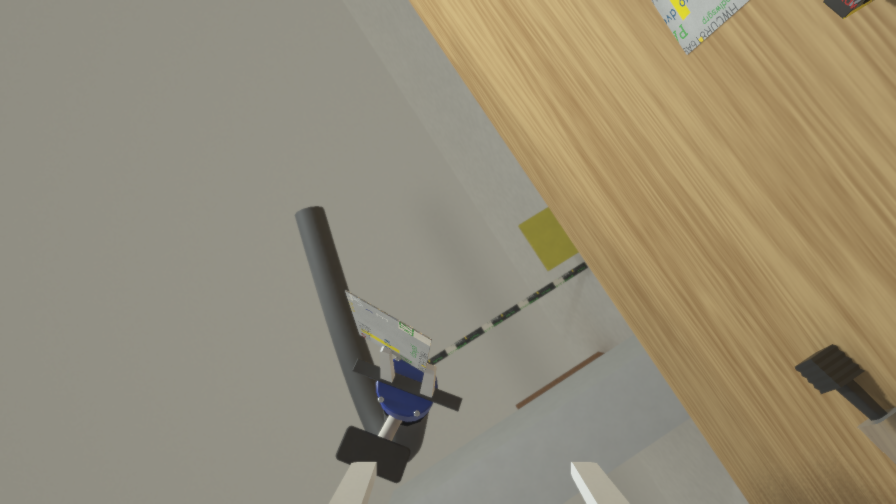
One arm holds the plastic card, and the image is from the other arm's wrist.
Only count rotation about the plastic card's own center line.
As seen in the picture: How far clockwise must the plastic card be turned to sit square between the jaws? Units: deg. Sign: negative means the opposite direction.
-10

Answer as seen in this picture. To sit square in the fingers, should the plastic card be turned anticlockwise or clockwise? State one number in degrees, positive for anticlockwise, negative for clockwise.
10

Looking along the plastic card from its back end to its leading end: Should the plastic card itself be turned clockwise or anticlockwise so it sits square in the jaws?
Clockwise

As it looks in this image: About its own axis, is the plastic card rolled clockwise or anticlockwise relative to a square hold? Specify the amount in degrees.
10° clockwise
